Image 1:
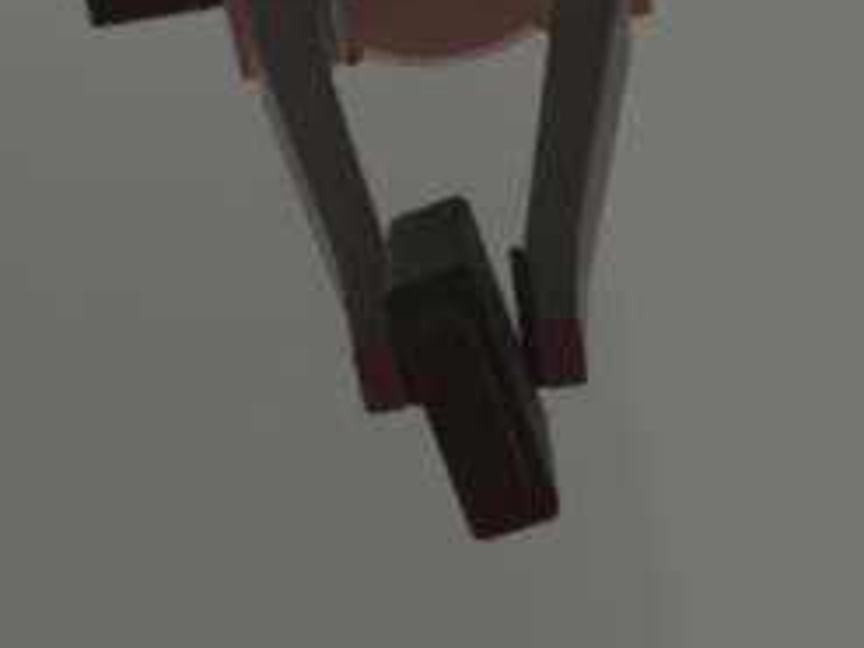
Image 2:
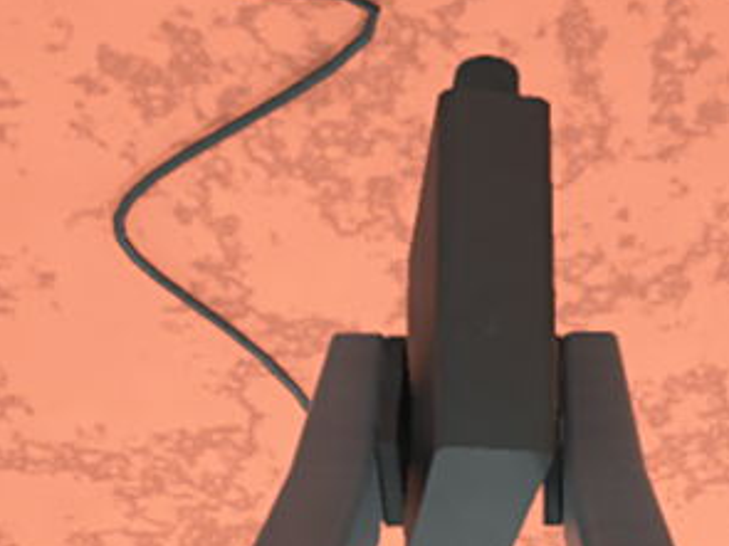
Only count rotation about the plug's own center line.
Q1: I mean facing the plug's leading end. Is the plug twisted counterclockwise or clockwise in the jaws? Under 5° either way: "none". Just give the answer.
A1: counterclockwise
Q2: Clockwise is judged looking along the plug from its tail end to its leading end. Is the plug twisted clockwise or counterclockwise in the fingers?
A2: clockwise
